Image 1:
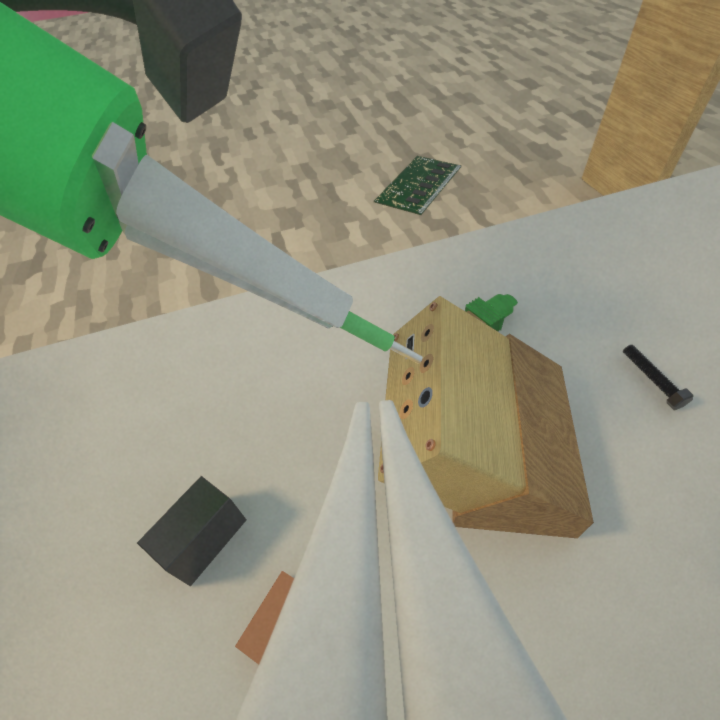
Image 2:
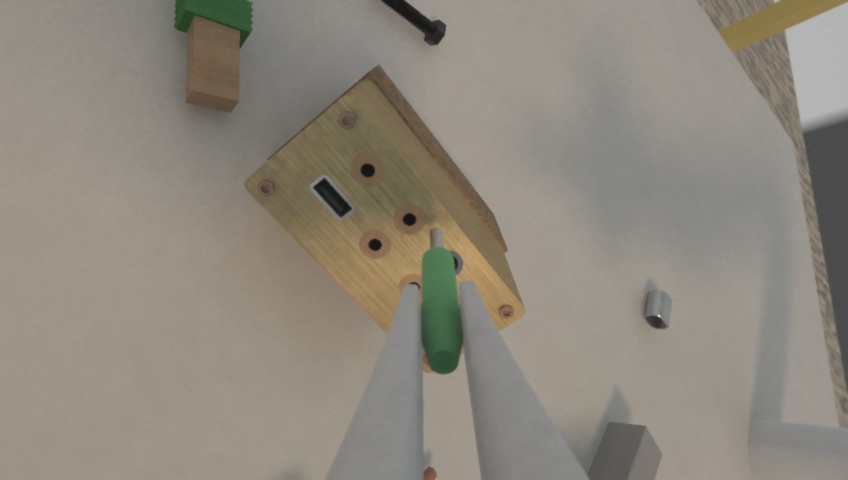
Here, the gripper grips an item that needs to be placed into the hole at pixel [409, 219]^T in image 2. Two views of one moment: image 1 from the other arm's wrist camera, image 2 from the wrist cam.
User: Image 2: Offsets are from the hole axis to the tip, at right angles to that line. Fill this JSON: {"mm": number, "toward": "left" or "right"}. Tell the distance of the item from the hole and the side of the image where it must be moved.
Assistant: {"mm": 7.9, "toward": "left"}
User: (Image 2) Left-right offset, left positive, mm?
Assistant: -7.9 mm
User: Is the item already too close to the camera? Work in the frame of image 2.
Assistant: No
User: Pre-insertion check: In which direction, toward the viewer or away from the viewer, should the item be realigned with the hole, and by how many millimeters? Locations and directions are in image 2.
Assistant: Toward the viewer, 1.1 mm
